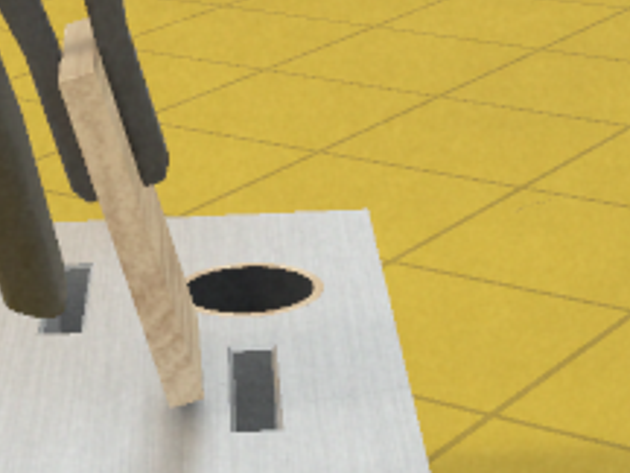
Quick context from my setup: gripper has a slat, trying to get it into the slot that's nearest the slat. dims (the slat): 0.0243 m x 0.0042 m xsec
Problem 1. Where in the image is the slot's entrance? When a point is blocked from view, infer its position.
[254, 385]
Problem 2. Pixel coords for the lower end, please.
[185, 362]
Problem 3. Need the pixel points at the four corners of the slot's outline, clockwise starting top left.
[232, 347], [271, 345], [278, 428], [235, 430]
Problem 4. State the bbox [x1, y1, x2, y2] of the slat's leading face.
[167, 320, 204, 409]
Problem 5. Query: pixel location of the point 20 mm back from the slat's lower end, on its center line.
[134, 212]
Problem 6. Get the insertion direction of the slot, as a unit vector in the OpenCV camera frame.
[0.02, 0.89, 0.46]
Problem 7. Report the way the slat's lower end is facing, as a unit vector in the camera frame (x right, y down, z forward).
[0.25, 0.84, 0.48]
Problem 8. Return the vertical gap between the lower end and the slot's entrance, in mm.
1.5 mm
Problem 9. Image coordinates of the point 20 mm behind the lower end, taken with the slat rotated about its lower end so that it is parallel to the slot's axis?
[174, 205]
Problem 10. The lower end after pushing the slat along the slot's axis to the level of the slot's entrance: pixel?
[185, 374]
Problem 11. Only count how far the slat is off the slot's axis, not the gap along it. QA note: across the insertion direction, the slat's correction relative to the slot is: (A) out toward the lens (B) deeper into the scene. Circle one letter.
A
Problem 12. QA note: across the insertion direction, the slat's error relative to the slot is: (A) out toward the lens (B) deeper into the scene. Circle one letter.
B
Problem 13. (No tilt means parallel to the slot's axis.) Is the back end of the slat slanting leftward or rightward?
It slants leftward.
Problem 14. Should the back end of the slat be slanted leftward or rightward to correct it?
It should be slanted rightward.
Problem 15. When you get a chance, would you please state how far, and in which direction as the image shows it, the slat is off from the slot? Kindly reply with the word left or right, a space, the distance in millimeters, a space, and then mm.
left 8.2 mm
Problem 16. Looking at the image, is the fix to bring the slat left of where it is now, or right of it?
The fix is to bring it right.
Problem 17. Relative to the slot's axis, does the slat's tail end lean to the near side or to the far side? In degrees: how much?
Near side, 1°
